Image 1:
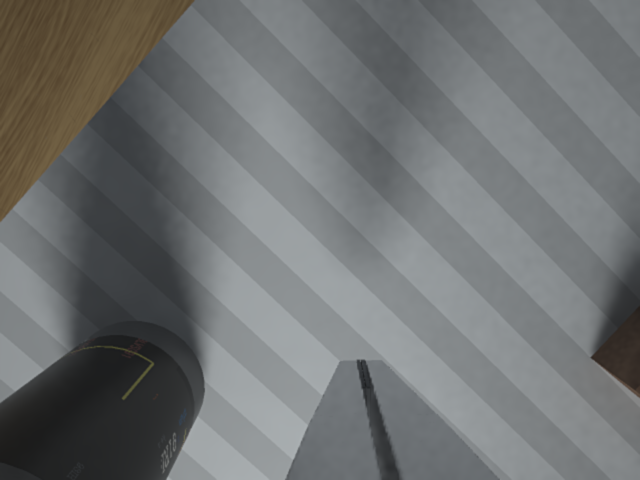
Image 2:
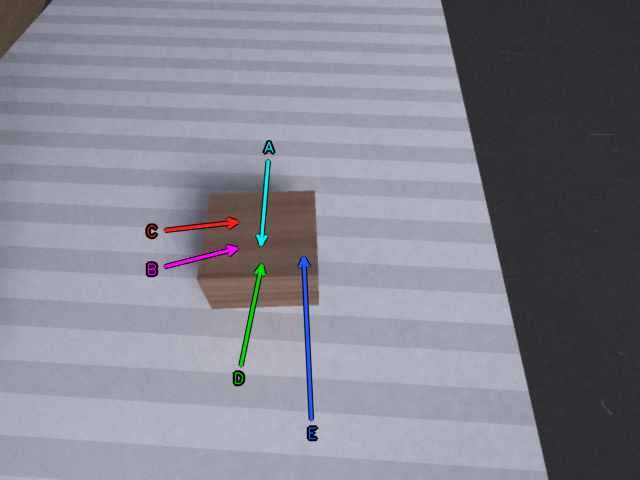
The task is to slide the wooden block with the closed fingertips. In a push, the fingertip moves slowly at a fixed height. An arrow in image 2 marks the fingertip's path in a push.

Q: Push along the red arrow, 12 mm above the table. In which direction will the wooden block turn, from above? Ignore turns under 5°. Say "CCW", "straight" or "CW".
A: CW
